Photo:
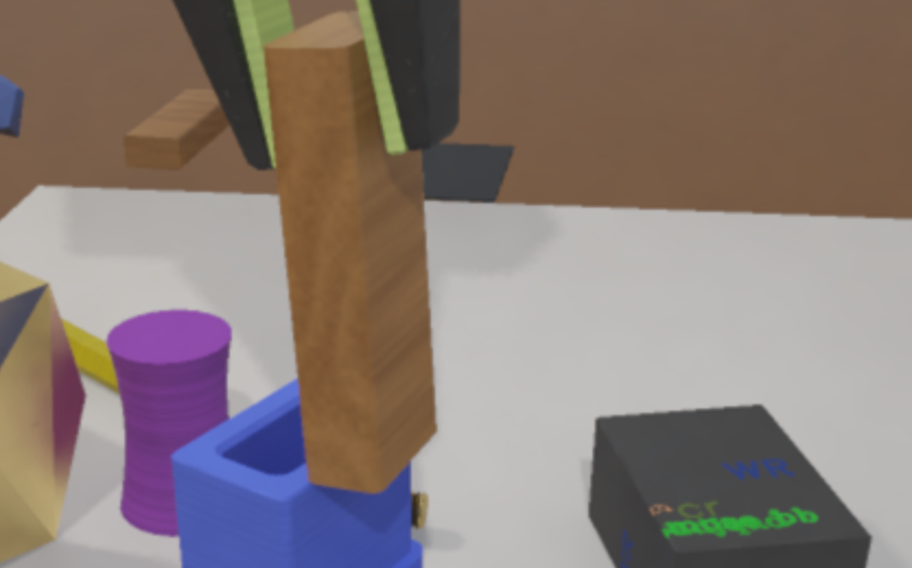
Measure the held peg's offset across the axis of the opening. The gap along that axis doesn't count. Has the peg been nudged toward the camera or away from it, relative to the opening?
Toward it

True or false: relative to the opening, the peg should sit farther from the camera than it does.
True

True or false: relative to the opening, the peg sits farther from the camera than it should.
False

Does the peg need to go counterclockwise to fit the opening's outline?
No

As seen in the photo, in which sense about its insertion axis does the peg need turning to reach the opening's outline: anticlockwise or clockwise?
clockwise

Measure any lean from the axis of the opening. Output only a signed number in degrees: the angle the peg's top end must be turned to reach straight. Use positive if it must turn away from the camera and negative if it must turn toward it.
-3

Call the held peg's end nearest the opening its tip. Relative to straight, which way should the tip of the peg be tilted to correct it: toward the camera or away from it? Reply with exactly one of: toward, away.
away

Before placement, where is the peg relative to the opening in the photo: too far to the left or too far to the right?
It's too far to the right.

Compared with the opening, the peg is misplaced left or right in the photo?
Right

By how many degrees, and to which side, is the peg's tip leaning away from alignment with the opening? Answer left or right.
3 degrees, right

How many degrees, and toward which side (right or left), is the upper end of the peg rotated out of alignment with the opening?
3° to the left
